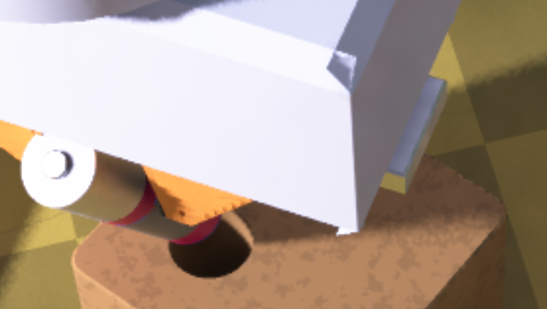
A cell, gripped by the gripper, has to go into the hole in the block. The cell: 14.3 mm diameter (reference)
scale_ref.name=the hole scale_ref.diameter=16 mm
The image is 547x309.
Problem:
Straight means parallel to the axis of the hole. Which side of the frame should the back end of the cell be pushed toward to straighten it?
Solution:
Right
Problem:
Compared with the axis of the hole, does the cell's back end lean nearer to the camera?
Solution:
Yes
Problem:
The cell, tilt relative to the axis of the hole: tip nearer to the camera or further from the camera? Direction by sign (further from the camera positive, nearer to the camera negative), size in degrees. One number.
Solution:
18.4
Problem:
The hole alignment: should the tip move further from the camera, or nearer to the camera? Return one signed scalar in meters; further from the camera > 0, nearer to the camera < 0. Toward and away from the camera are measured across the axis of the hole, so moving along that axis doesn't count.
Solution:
-0.0025
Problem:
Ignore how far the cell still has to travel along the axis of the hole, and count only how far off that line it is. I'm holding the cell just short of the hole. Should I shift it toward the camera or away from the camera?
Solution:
I should shift it toward the camera.
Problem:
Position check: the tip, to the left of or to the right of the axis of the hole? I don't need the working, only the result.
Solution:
Left
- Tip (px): (189, 206)
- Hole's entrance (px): (210, 241)
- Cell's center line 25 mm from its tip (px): (126, 186)
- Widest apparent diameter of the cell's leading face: 77 px
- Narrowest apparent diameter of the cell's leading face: 68 px
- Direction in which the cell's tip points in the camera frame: [0.35, 0.13, 0.93]
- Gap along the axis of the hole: 0.0096 m
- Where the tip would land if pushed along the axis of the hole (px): (193, 232)
